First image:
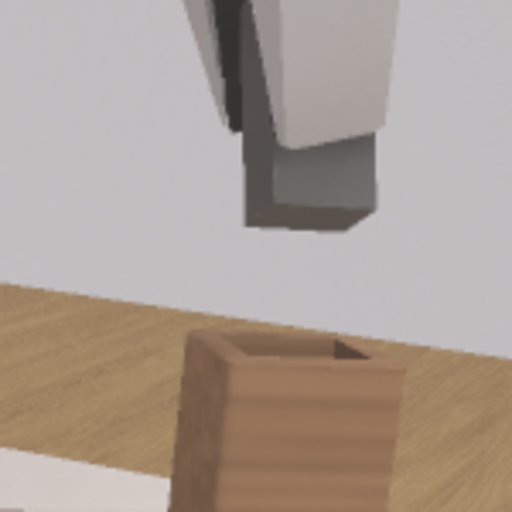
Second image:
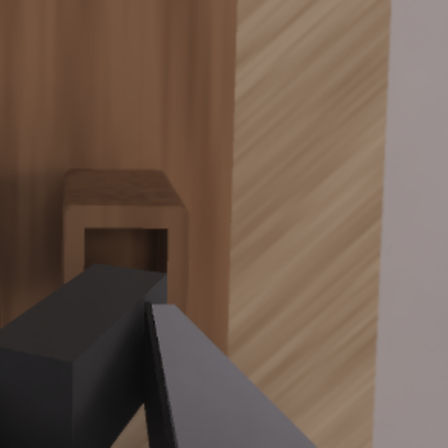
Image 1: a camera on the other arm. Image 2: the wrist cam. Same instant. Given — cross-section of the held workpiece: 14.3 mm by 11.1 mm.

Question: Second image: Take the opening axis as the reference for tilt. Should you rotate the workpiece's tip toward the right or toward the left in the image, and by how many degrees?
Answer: Toward the left, 24.0°

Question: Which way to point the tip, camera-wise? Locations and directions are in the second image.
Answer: Toward the camera.
